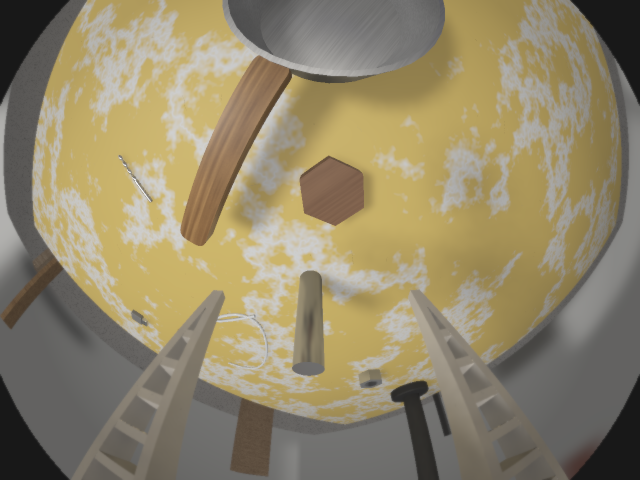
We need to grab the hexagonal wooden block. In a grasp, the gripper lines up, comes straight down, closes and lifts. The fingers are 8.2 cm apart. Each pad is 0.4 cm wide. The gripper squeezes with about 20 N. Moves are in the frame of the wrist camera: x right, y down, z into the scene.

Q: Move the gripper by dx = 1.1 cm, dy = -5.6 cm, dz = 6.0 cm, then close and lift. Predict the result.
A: The fingers miss it, and close on air.

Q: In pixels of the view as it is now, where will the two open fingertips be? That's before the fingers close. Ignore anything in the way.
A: [275, 194] and [389, 195]

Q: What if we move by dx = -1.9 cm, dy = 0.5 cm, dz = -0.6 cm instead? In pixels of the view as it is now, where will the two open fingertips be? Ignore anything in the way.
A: [183, 304] and [370, 311]

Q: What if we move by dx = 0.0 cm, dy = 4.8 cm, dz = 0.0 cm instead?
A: [236, 382] and [397, 381]

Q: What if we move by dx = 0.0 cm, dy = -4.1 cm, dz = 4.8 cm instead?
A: [254, 214] and [380, 214]

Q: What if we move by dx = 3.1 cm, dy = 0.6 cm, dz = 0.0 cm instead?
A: [292, 311] and [461, 300]

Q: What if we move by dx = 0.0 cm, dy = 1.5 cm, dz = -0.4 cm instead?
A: [223, 329] and [409, 329]

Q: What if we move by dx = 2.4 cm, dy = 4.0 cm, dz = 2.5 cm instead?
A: [287, 351] and [422, 343]

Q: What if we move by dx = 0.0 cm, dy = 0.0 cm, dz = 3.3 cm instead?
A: [247, 281] and [387, 280]
